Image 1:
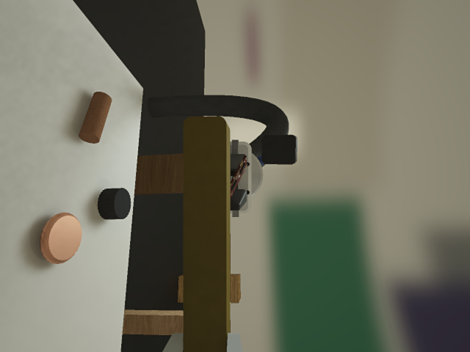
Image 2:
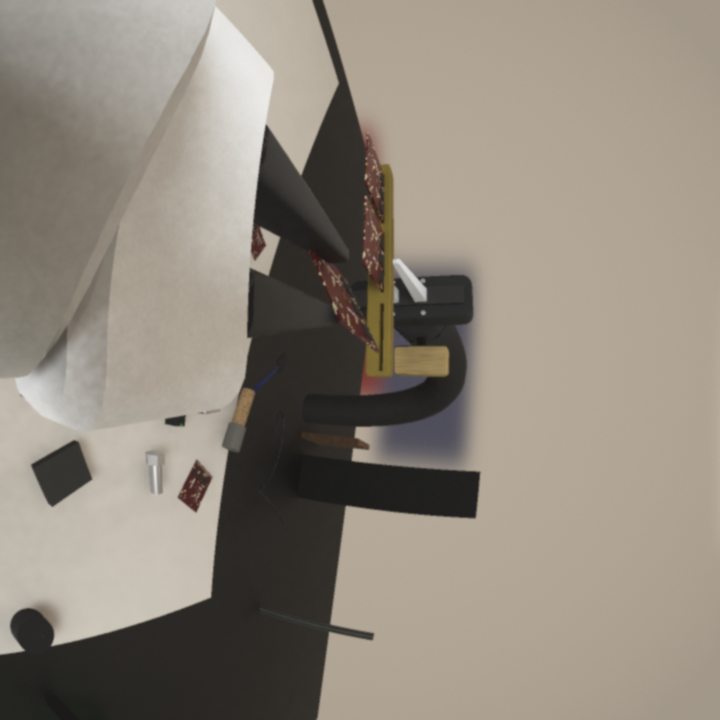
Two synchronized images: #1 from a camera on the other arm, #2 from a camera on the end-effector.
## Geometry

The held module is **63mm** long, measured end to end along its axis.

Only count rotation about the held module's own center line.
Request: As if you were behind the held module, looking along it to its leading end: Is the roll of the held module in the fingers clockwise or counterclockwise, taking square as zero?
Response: counterclockwise
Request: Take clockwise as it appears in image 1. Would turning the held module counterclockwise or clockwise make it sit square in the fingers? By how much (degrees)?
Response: counterclockwise, 27°
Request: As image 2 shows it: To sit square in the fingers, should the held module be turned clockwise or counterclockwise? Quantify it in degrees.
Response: clockwise, 27°
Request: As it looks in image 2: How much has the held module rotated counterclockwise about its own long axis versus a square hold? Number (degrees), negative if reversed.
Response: +27
